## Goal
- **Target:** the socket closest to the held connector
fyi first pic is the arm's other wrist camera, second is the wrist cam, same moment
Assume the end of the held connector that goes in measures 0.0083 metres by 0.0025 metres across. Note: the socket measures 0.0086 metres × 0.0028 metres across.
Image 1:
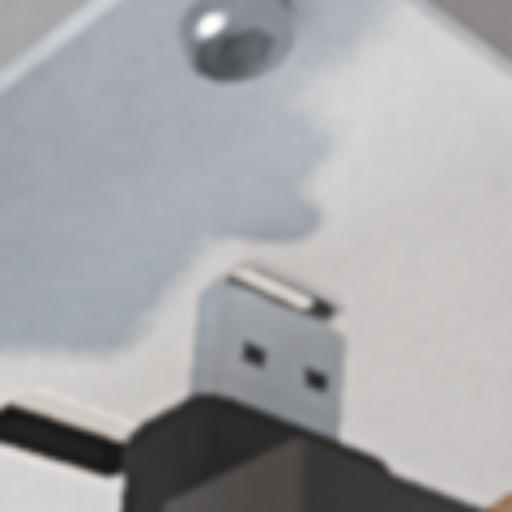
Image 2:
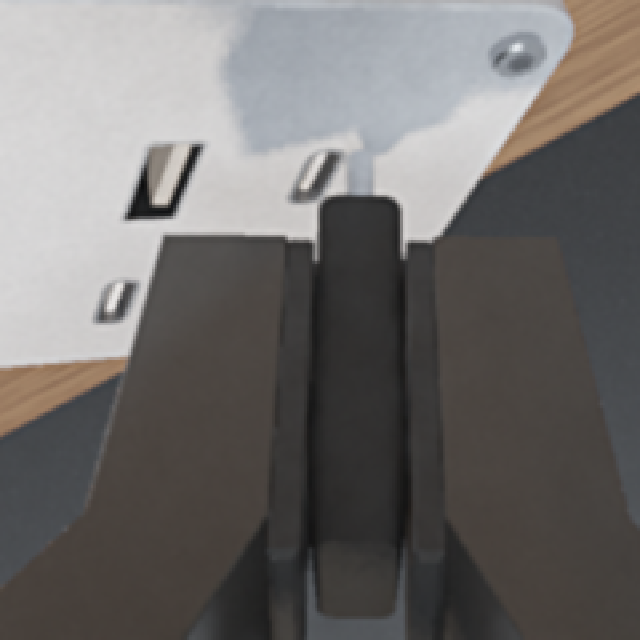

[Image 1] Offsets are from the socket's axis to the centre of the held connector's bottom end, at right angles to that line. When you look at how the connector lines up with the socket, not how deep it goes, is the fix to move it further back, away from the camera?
Yes

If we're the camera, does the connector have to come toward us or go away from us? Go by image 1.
away from us

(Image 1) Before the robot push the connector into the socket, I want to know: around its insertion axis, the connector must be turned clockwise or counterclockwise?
Clockwise

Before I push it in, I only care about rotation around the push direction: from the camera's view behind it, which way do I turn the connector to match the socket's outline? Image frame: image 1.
Clockwise

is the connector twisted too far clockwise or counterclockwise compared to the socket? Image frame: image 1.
counterclockwise

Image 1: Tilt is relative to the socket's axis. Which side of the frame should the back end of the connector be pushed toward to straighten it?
Right

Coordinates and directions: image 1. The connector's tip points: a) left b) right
b

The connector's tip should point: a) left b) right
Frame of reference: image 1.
a
